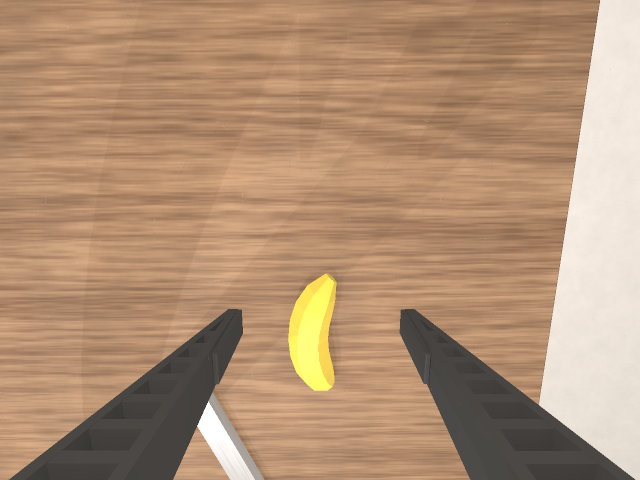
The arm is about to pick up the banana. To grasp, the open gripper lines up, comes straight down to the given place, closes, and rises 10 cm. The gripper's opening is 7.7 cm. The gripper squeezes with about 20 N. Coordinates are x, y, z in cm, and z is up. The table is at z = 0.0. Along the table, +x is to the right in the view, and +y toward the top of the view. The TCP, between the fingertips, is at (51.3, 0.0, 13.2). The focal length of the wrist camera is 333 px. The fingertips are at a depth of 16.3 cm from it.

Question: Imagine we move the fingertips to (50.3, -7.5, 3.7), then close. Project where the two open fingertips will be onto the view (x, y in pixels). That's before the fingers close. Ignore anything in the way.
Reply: (261, 354) and (355, 353)

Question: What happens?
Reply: The fingers miss it, and close on air.

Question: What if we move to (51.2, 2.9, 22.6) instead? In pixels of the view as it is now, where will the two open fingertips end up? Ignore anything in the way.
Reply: (117, 399) and (513, 399)

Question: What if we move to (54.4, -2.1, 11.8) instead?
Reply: (306, 346) and (448, 346)

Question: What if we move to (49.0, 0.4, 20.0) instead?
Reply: (108, 413) and (374, 413)

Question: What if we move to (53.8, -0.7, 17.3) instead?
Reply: (285, 387) and (491, 387)
